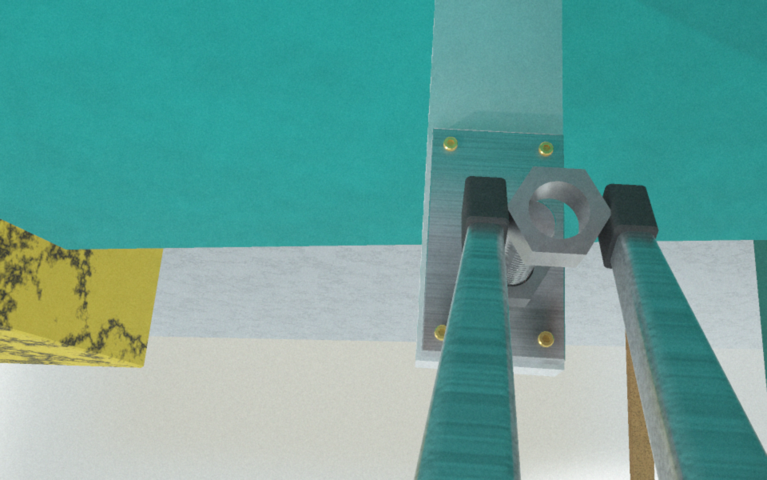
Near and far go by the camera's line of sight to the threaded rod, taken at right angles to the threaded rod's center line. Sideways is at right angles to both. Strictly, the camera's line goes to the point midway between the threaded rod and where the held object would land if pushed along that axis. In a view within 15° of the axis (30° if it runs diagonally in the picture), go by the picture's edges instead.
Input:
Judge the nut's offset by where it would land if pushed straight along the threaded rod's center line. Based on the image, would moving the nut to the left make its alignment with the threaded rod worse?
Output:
No
